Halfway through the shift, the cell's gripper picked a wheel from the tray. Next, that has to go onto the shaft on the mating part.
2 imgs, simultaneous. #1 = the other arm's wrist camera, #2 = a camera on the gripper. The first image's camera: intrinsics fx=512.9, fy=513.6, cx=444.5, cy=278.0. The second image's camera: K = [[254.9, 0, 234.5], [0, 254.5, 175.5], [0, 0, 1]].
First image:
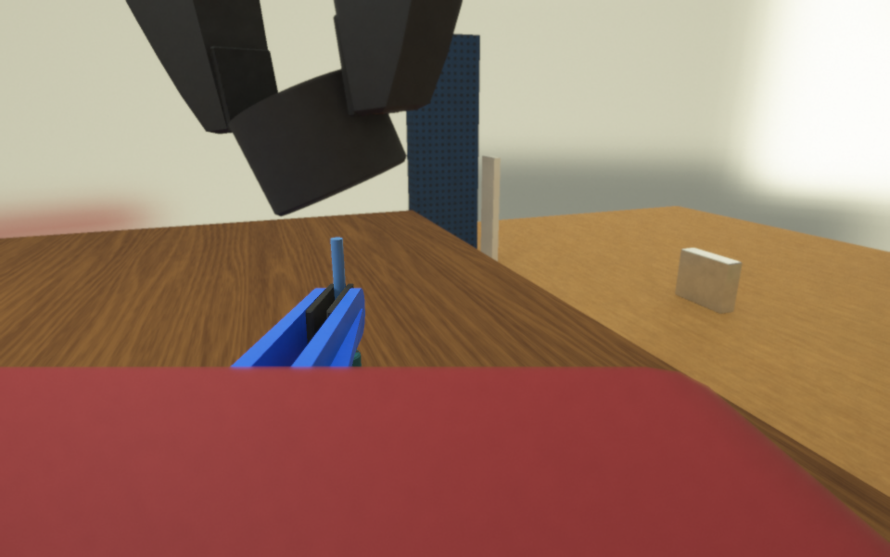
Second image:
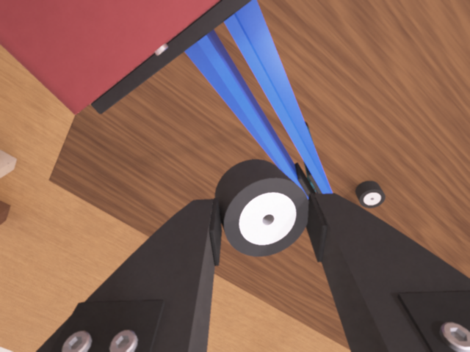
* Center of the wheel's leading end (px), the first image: x=343, y=188
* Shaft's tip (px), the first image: x=336, y=238
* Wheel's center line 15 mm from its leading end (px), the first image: x=309, y=116
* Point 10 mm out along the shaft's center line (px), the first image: x=334, y=207
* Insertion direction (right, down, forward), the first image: [0.00, 0.95, 0.31]
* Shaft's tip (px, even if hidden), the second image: x=329, y=230
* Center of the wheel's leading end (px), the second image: x=251, y=194
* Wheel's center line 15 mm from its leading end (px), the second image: x=264, y=213
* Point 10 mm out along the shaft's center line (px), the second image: x=333, y=245
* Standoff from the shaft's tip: 23 mm
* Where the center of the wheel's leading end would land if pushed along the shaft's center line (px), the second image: x=254, y=162
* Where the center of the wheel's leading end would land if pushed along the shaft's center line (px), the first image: x=350, y=298
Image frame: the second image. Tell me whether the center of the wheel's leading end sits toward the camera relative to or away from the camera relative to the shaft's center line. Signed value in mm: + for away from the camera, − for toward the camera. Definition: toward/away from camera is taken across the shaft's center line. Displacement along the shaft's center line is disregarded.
-47
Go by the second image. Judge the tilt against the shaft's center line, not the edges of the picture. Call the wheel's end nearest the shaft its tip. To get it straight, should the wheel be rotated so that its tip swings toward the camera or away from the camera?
Toward the camera
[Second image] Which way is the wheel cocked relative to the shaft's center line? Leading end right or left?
Left
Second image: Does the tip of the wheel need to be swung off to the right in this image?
Yes.
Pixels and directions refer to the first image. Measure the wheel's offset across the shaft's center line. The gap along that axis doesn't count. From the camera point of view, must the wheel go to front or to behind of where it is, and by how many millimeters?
To behind, 57 mm
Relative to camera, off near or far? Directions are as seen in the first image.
Near
